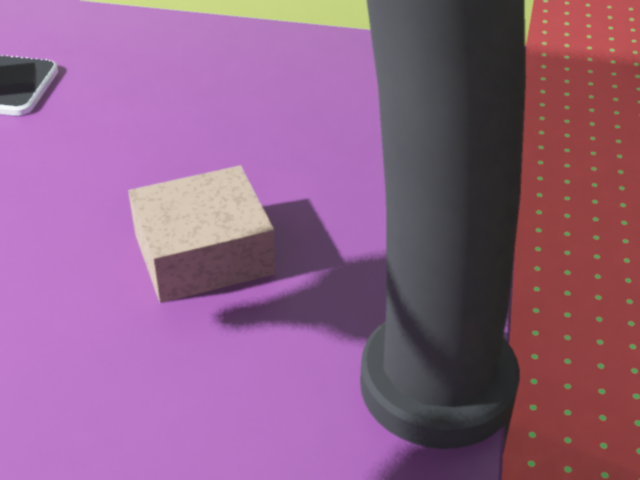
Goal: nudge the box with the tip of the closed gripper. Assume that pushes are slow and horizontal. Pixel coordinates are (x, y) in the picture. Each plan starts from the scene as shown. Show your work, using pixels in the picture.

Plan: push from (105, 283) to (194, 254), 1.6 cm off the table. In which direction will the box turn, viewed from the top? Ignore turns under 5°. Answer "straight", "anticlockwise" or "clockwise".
Center of mass: (201, 232)
Looking along the push, its line passes 1.4 cm right of the center of mass.
Pushing on the right turns it counterclockwise.
Answer: anticlockwise

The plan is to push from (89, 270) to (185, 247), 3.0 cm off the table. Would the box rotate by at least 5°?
Center of mass: (201, 232)
Looking along the push, its line passes 2.2 cm right of the center of mass.
Pushing on the right turns it counterclockwise.
Answer: Yes.

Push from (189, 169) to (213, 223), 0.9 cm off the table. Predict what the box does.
Center of mass: (201, 232)
Looking along the push, its line passes 1.2 cm left of the center of mass.
Pushing on the left turns it clockwise.
Answer: It slides, and turns clockwise by about 15° (seen from above).

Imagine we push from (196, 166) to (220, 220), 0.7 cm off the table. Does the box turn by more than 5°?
Center of mass: (201, 232)
Looking along the push, its line passes 1.8 cm left of the center of mass.
Pushing on the left turns it clockwise.
Answer: Yes

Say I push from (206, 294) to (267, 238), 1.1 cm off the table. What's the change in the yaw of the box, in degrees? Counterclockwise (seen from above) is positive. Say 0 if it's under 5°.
Center of mass: (201, 232)
Looking along the push, its line passes 3.3 cm right of the center of mass.
Pushing on the right turns it counterclockwise.
Answer: 28

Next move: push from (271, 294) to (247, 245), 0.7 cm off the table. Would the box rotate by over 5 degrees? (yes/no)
Center of mass: (201, 232)
Looking along the push, its line passes 2.8 cm right of the center of mass.
Pushing on the right turns it counterclockwise.
Answer: yes

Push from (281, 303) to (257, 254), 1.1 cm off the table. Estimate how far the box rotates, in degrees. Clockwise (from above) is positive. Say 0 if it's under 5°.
Center of mass: (201, 232)
Looking along the push, its line passes 3.0 cm right of the center of mass.
Pushing on the right turns it counterclockwise.
Answer: -14
